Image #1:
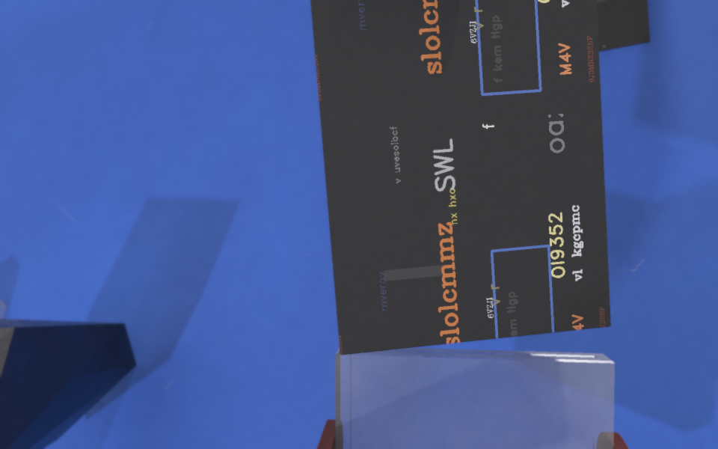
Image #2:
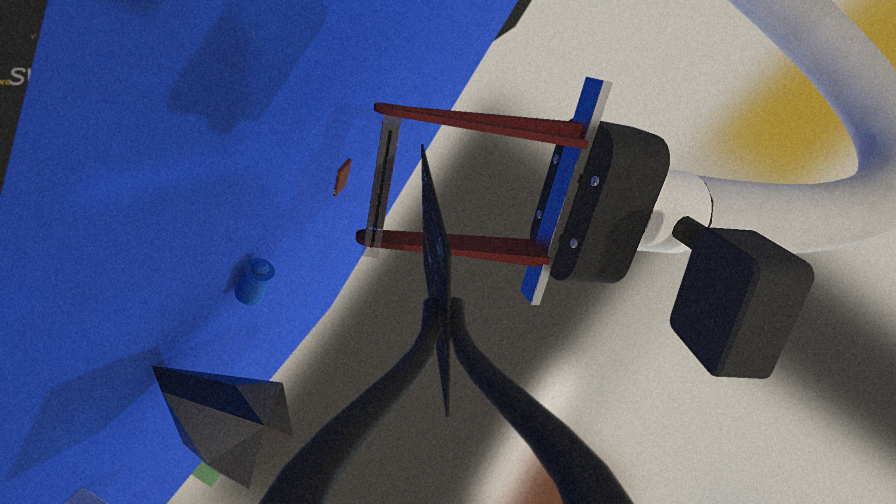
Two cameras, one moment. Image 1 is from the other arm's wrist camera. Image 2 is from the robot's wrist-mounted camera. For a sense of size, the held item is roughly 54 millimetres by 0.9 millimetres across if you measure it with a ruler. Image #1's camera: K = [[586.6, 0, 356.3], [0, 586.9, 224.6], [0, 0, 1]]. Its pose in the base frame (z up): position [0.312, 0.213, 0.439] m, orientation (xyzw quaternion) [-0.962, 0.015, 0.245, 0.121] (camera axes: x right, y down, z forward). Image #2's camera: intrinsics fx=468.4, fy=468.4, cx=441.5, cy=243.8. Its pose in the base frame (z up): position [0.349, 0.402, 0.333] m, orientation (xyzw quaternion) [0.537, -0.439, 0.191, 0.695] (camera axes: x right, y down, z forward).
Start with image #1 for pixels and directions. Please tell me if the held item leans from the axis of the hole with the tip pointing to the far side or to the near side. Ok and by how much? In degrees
Far side, 5 degrees

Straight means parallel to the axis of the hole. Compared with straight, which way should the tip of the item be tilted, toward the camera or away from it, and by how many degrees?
Toward the camera, 5°

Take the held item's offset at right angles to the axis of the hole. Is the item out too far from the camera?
No

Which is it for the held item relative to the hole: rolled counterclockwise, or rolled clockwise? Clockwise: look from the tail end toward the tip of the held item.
Counterclockwise

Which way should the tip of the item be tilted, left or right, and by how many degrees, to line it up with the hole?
Left, 4 degrees
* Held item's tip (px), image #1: [477, 340]
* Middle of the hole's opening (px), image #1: [469, 352]
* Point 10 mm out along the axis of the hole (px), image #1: [470, 308]
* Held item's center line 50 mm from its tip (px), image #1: [461, 80]
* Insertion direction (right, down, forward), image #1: [0.00, 1.00, 0.02]
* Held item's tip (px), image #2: [423, 207]
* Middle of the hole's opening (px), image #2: [380, 194]
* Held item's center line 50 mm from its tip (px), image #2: [434, 270]
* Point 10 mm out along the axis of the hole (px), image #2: [378, 202]
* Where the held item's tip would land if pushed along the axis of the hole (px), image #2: [423, 201]
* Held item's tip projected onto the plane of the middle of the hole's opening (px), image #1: [477, 375]

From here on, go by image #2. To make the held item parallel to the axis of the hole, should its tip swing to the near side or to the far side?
Far side

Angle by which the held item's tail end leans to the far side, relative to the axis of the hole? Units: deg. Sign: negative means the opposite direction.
5
